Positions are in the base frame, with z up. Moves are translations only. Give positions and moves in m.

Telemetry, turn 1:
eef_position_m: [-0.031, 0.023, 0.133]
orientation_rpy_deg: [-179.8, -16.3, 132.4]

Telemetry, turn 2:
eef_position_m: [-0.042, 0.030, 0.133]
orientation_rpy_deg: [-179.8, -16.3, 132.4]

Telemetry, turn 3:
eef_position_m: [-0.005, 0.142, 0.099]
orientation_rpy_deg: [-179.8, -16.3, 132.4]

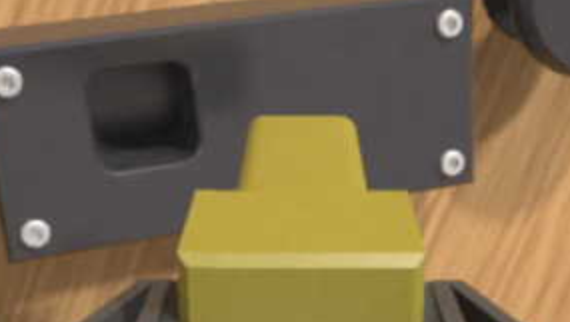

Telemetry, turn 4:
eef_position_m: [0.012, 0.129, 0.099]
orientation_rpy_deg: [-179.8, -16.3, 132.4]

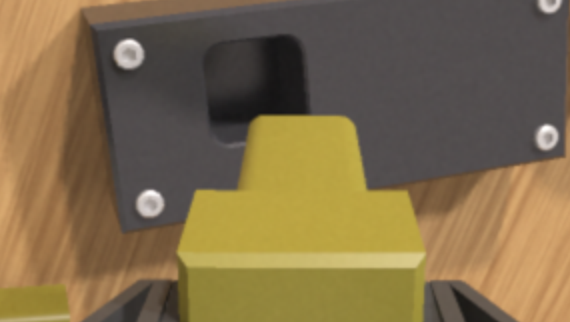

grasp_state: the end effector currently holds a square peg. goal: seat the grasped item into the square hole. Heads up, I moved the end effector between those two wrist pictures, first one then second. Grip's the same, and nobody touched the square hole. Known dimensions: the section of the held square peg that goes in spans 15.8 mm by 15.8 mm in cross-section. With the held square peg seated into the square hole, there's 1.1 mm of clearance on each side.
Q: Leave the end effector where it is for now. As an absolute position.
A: [0.012, 0.129, 0.099]
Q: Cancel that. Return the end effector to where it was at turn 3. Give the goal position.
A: [-0.005, 0.142, 0.099]
